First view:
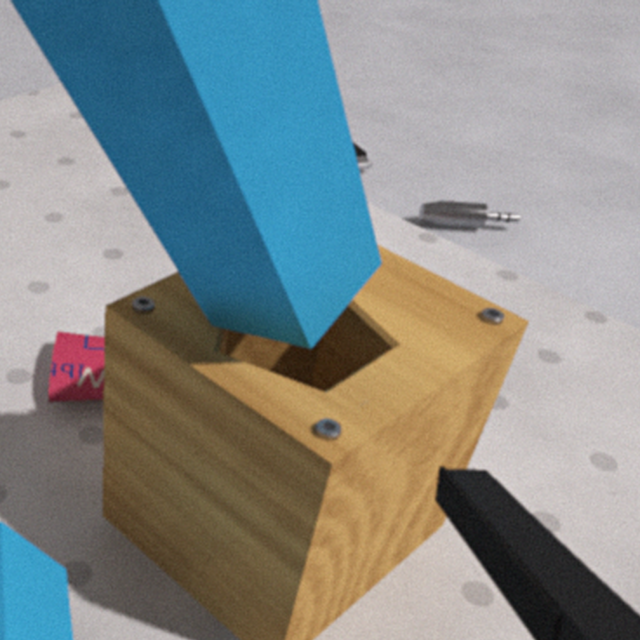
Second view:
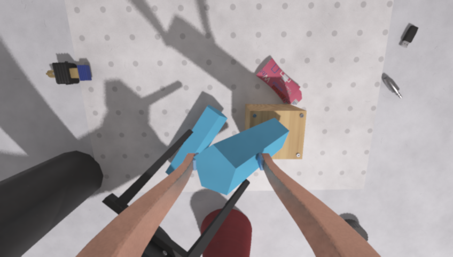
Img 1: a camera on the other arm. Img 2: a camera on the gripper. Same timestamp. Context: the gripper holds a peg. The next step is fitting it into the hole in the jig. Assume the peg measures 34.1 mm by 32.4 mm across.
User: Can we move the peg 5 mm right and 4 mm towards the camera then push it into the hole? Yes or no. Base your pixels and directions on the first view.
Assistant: No. Swing the peg's back end 18° right and 28° away from the camera, pivoting on its leading end. Then make that move, and push it straight in.
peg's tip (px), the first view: [287, 272]
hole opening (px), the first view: [300, 329]
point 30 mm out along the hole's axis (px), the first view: [329, 189]
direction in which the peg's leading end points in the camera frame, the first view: [0.36, 0.39, 0.85]
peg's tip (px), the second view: [273, 133]
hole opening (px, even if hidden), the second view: [270, 136]
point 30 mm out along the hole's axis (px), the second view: [276, 144]
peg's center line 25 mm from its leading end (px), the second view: [265, 138]
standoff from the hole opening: 9 mm
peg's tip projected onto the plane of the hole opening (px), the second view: [271, 131]
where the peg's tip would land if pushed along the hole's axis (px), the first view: [280, 312]
